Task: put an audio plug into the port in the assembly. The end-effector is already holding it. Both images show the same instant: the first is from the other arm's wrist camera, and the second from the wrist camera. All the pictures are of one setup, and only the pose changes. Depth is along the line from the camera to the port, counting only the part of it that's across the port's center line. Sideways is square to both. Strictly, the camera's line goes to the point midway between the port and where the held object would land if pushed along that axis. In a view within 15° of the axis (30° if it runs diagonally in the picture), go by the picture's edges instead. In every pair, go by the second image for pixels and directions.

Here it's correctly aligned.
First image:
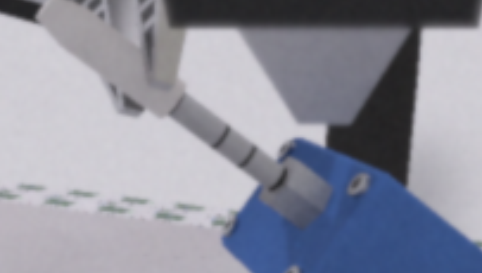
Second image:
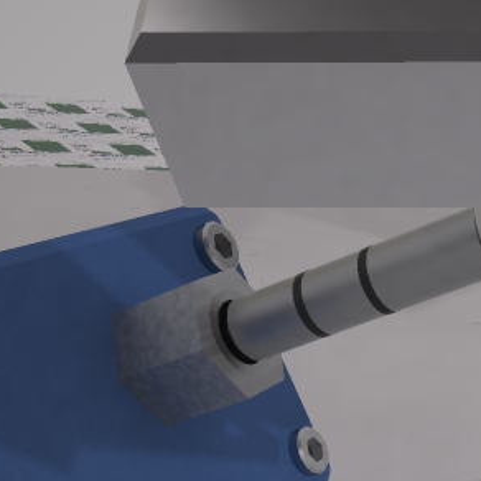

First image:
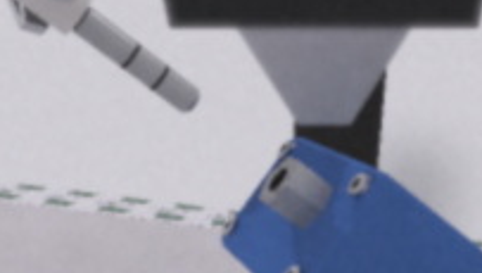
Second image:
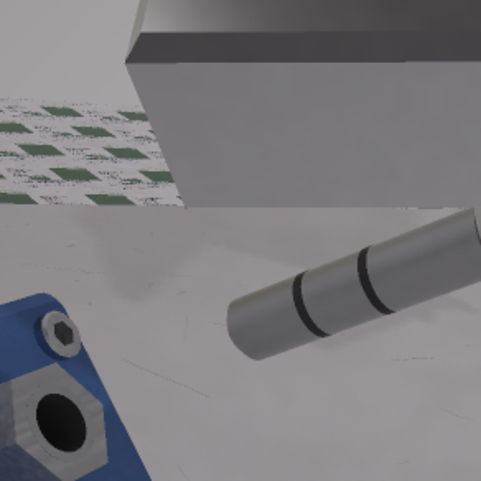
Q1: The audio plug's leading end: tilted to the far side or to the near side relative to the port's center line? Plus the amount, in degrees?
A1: 0°

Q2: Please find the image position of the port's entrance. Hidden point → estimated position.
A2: (61, 422)

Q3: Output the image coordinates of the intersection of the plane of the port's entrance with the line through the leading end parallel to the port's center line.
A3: (56, 401)

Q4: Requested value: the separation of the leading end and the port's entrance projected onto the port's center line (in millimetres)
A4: 26 mm

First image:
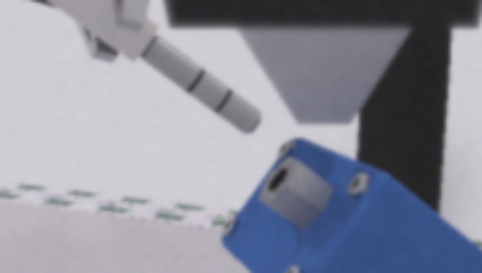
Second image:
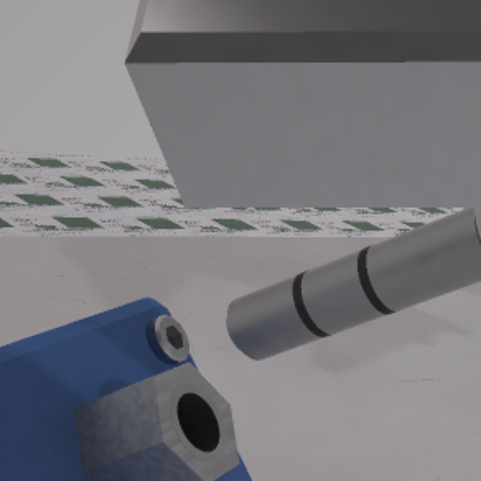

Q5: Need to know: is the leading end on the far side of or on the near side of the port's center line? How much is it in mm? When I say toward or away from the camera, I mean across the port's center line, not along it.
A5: near side, 3 mm

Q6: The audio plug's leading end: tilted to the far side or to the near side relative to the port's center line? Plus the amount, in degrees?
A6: far side, 4°

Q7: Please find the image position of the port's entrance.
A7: (198, 422)

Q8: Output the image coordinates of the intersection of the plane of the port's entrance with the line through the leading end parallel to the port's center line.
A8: (155, 366)

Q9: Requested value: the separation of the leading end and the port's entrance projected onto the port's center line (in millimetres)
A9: 11 mm
